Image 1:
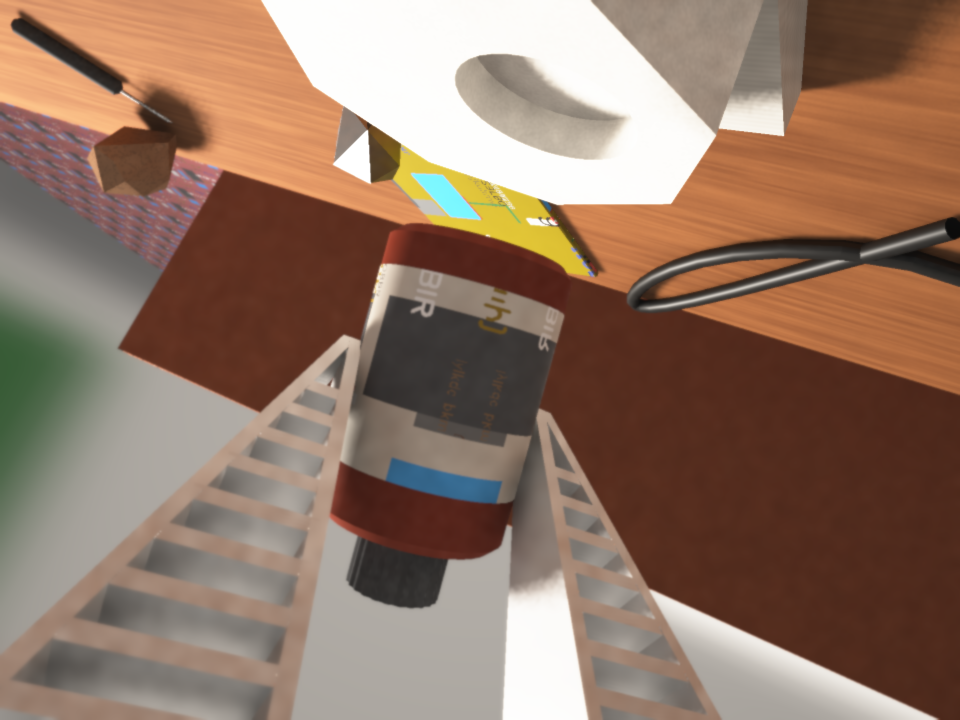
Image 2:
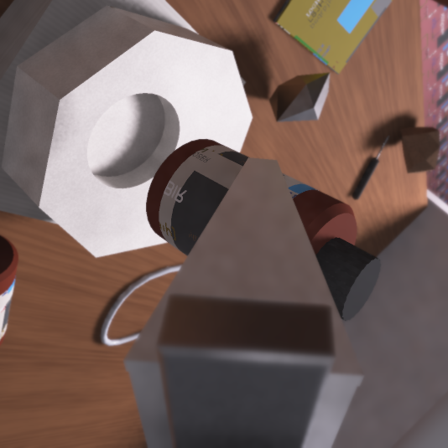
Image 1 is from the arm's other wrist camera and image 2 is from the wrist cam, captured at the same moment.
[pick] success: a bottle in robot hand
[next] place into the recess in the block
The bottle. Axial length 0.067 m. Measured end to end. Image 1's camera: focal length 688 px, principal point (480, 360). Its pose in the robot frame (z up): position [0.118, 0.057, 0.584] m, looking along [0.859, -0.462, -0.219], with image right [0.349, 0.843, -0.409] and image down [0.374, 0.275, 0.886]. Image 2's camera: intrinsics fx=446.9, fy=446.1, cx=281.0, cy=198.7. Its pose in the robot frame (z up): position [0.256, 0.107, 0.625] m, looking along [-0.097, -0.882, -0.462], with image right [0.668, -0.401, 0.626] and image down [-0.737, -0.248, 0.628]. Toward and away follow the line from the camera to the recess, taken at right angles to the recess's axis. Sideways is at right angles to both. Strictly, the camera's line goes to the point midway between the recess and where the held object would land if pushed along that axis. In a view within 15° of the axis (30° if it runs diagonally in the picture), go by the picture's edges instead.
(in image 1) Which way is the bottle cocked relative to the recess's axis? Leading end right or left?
Left

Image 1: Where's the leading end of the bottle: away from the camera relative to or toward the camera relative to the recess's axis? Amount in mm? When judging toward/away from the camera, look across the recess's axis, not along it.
Toward, 1.3 mm

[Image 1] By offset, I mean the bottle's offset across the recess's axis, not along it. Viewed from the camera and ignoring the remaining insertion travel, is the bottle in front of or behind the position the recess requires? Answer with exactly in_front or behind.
in_front

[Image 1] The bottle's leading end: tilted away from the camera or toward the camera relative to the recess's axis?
Toward

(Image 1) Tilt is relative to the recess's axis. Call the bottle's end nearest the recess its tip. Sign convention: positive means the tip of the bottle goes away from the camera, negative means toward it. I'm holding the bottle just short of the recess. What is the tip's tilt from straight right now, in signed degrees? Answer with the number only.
-4
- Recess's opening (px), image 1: (544, 112)
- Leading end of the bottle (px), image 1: (483, 250)
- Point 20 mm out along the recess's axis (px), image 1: (509, 206)
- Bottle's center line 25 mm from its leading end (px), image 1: (449, 376)
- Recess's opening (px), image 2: (137, 142)
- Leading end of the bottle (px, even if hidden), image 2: (188, 188)
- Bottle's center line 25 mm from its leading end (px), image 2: (243, 220)
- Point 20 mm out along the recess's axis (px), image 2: (171, 168)
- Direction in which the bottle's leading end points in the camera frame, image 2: [-0.76, -0.40, 0.51]
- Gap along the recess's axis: 30.3 mm
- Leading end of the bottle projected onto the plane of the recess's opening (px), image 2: (135, 148)
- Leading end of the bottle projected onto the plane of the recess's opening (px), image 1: (537, 106)
